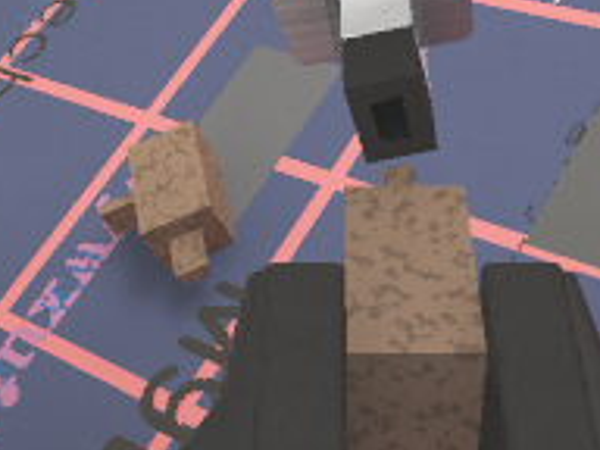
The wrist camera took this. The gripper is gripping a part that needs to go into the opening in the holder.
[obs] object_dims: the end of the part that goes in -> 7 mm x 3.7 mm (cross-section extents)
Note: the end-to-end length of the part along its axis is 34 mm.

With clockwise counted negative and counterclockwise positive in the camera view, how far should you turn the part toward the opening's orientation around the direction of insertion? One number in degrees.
+14°
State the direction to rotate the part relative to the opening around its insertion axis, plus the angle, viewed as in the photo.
counterclockwise, 14°
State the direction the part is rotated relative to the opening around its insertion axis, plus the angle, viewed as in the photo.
clockwise, 14°
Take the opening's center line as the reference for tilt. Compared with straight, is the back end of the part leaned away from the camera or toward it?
Toward the camera
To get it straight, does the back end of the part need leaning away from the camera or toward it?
Away from the camera
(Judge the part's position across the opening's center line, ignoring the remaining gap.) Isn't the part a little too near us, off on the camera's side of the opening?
No
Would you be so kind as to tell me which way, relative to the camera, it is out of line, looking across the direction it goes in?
Away from the camera
